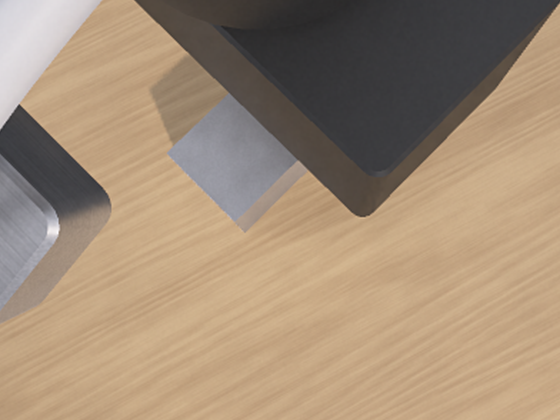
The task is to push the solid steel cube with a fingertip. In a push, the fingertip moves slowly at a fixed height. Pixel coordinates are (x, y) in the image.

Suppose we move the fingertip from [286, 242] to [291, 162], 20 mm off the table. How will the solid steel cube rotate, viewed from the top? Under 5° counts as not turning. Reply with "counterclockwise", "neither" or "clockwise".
counterclockwise
